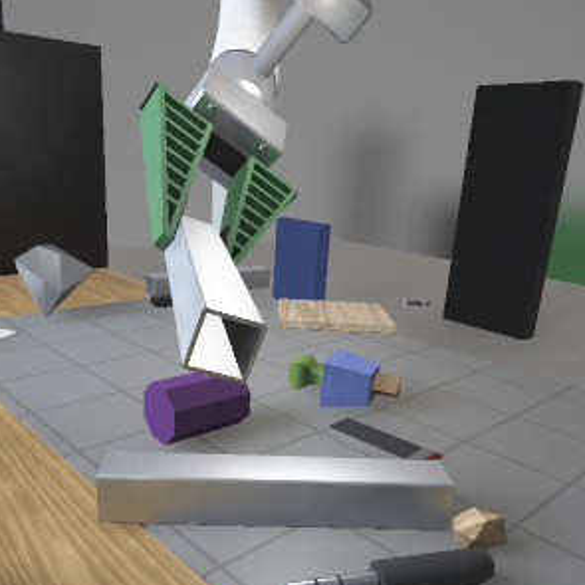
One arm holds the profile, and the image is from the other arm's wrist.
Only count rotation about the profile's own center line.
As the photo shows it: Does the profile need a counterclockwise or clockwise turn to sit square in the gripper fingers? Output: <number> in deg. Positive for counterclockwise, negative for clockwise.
-16
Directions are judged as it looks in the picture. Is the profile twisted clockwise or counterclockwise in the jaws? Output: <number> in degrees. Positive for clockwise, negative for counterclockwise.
-16
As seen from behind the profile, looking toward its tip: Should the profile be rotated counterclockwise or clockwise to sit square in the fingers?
counterclockwise
